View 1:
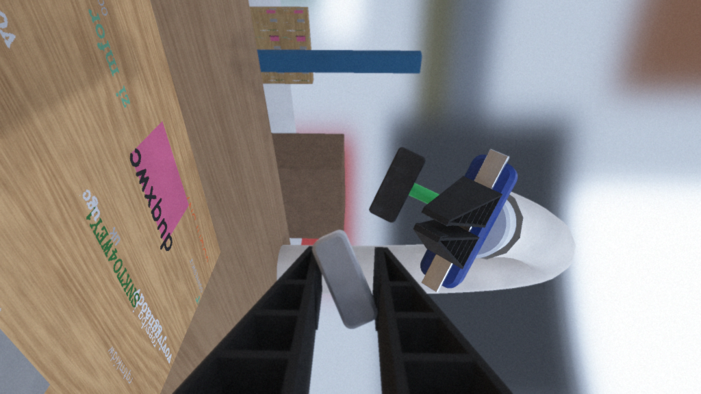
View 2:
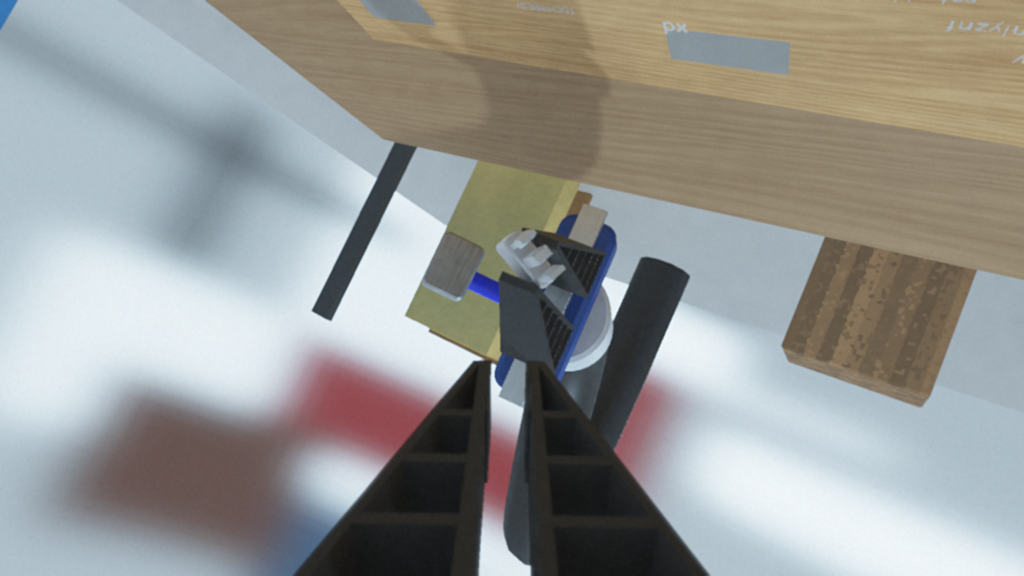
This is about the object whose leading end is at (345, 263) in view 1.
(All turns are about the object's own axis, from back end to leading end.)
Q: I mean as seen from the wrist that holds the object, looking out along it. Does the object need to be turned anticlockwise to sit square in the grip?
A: no
